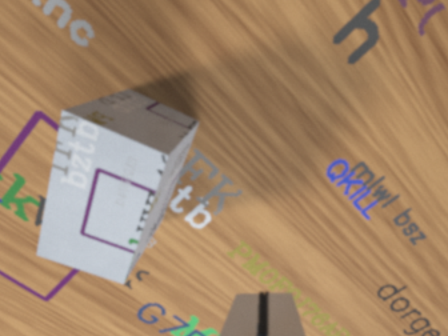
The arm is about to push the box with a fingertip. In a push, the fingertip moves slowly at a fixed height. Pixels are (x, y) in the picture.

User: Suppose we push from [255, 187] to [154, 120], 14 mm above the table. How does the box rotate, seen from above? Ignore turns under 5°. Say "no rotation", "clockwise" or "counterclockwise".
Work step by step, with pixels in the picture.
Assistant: In the picture, it goes mostly left.
The center of mass is at [126, 181]. Projected to the push's height, it's at [136, 171].
The push's line passes above the center of mass.
Pushing left, above the center of mass, turns it counterclockwise.
Answer: counterclockwise
